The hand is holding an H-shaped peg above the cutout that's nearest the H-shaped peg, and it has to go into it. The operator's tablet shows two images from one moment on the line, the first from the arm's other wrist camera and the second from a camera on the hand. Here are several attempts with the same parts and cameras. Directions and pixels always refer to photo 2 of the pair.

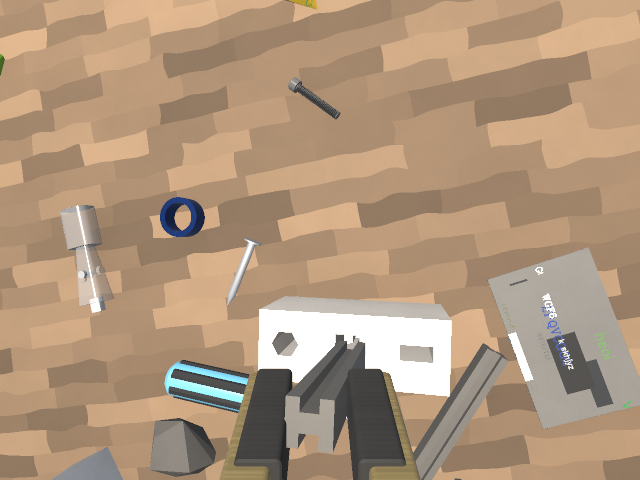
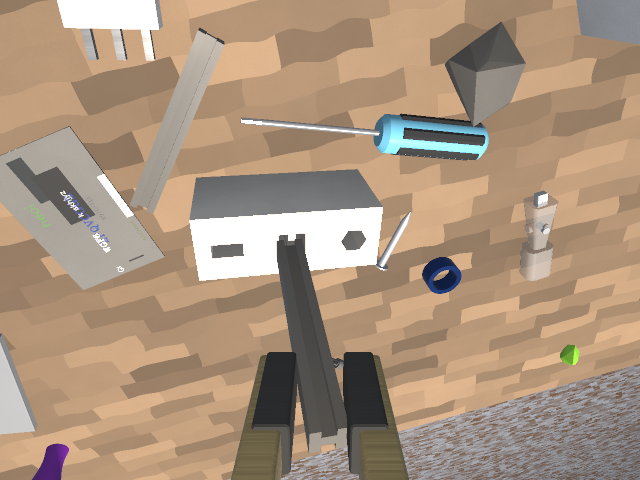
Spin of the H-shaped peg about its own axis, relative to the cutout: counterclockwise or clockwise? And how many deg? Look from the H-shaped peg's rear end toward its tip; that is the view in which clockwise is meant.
0 degrees
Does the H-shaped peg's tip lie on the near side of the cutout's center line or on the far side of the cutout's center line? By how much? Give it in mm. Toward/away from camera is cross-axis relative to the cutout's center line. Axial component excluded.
Near side, 1.6 mm

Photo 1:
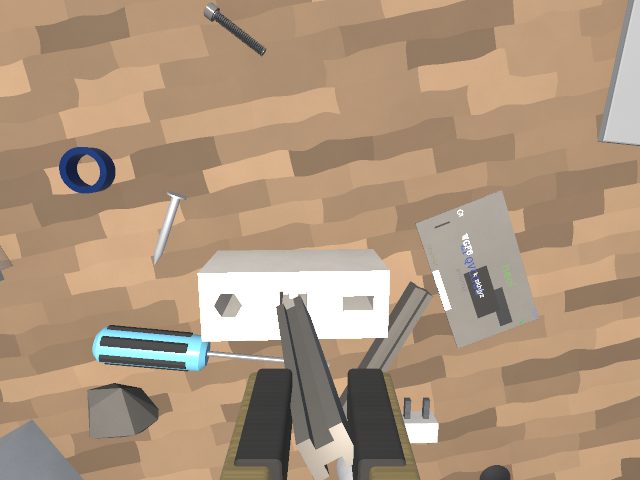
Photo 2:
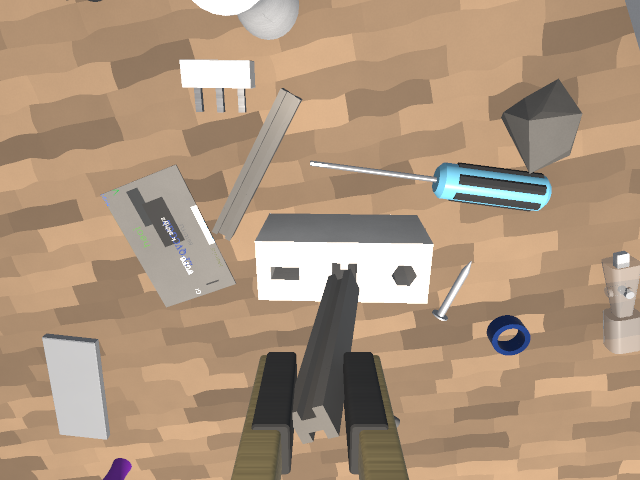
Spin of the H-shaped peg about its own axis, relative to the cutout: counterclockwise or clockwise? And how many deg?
Counterclockwise, 24 degrees
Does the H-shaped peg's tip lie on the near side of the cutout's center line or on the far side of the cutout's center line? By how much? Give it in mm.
Near side, 0.2 mm
